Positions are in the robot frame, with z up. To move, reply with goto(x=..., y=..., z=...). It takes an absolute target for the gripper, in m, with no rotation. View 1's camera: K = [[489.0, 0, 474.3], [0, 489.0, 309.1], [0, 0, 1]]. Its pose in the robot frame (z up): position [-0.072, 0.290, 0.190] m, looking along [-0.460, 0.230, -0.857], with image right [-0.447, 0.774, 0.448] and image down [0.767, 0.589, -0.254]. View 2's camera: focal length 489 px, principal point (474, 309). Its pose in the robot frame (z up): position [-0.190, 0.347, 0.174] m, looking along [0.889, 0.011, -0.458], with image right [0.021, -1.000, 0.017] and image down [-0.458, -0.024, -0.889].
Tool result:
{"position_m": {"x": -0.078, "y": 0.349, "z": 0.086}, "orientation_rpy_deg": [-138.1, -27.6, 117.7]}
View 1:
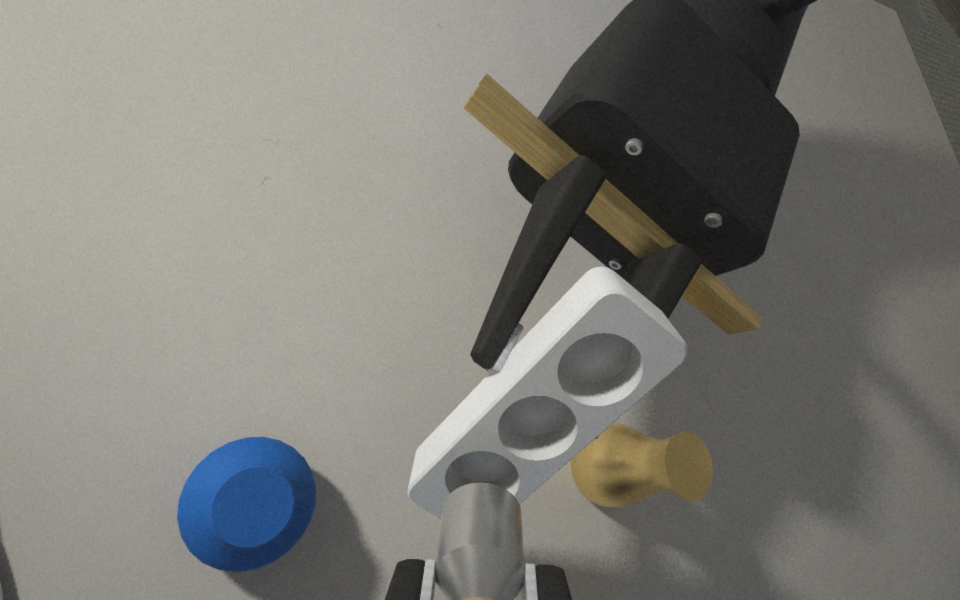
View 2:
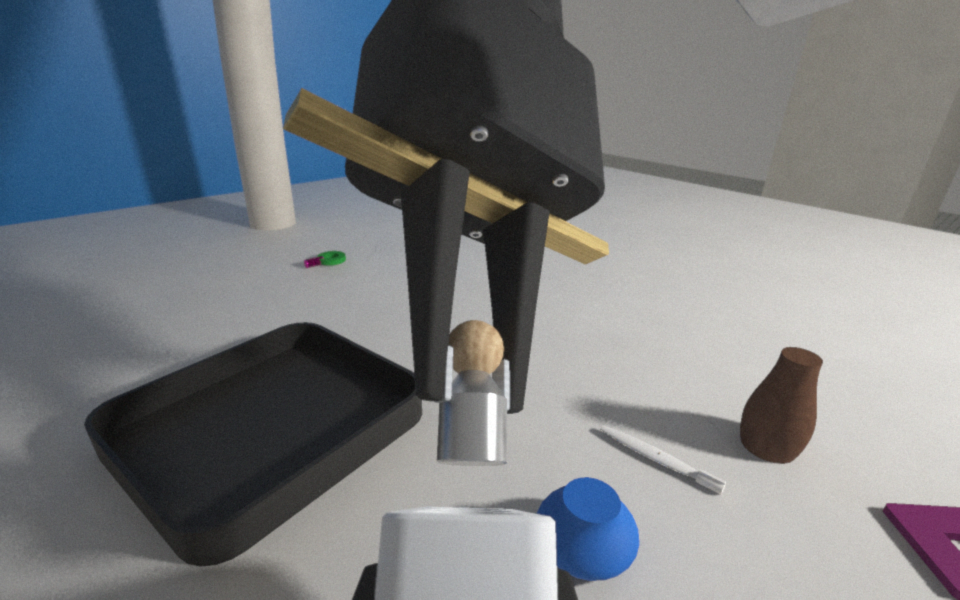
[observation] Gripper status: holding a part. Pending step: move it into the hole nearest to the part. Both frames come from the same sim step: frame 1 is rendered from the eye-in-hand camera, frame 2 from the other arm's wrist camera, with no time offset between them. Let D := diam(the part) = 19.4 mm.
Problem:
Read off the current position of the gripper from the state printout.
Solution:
{"x": -0.078, "y": 0.349, "z": 0.086}
